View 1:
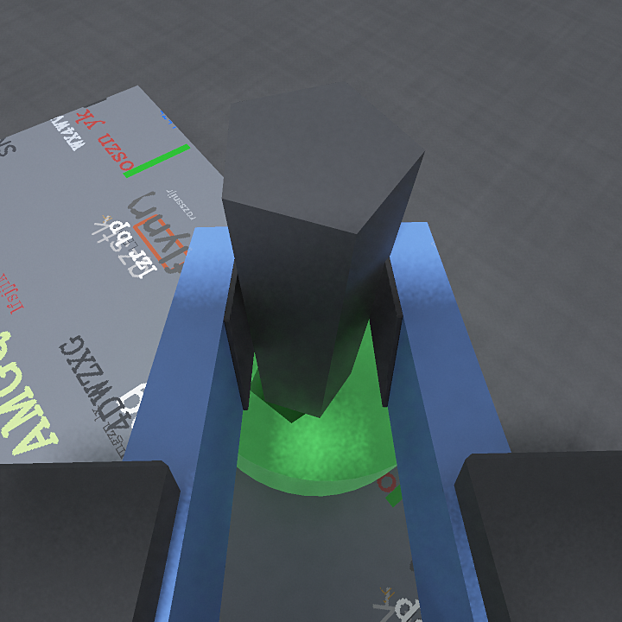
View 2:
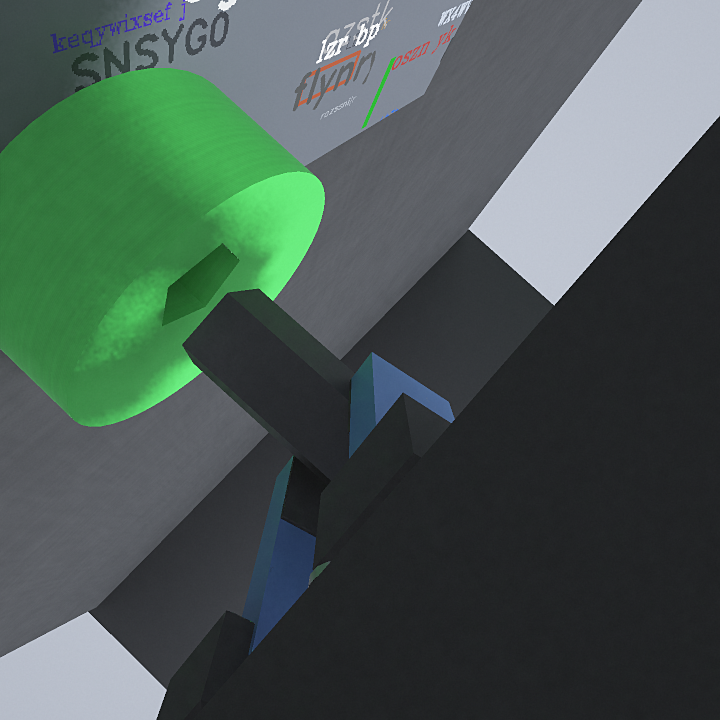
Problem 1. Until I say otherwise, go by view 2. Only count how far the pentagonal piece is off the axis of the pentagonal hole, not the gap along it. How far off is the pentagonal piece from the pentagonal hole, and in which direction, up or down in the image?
3 mm down
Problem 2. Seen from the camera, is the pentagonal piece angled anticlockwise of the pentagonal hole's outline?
Yes
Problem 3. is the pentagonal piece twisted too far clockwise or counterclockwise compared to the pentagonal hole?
counterclockwise
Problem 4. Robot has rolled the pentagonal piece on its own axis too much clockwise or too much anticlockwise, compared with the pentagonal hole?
anticlockwise
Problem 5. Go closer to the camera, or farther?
Farther.
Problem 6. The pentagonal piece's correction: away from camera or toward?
Away from the camera.
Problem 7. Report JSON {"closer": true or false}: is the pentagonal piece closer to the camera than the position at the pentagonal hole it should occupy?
{"closer": true}
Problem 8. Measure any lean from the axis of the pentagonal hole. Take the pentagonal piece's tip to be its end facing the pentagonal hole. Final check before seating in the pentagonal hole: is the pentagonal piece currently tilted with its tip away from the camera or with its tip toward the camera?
It is tilted with its tip 2° away from the camera.
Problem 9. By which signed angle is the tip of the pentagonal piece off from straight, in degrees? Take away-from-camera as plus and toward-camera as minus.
+2°
